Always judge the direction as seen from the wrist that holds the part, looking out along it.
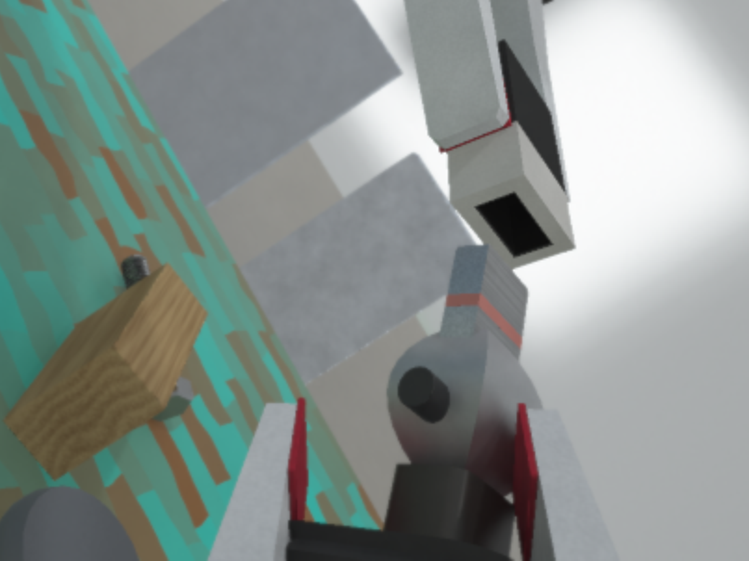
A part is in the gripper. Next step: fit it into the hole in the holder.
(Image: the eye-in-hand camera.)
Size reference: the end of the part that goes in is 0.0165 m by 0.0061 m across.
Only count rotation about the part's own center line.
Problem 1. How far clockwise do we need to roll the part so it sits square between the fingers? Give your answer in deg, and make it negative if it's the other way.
+31
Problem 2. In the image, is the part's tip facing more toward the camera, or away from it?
Away
